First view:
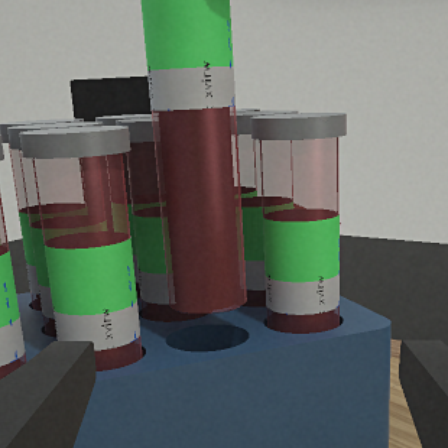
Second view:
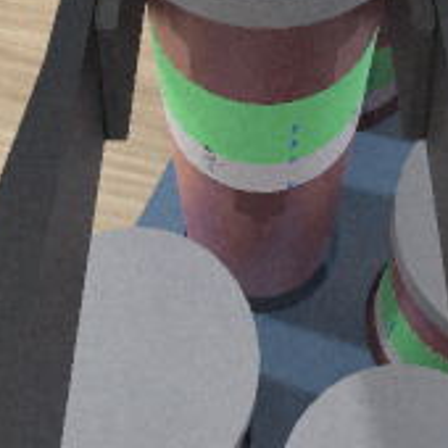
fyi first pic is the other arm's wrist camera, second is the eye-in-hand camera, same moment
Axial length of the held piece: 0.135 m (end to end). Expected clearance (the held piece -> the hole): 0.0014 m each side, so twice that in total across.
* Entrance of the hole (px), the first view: [207, 337]
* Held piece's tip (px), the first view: [208, 304]
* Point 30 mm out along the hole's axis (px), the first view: [201, 255]
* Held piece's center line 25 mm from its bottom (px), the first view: [203, 234]
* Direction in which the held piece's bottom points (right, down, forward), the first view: [0.05, 0.94, 0.34]
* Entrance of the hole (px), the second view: [262, 230]
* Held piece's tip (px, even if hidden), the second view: [259, 219]
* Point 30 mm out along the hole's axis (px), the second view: [262, 186]
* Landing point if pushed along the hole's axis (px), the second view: [259, 236]
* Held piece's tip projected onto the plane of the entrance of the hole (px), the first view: [210, 336]
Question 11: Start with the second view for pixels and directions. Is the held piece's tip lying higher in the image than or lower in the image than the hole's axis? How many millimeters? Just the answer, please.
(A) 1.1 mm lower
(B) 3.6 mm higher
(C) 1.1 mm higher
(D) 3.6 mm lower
A
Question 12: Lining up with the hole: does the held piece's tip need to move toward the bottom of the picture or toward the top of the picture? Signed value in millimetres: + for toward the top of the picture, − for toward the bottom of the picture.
1.1
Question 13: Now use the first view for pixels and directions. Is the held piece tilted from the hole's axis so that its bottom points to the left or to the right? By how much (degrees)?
0.4 degrees right
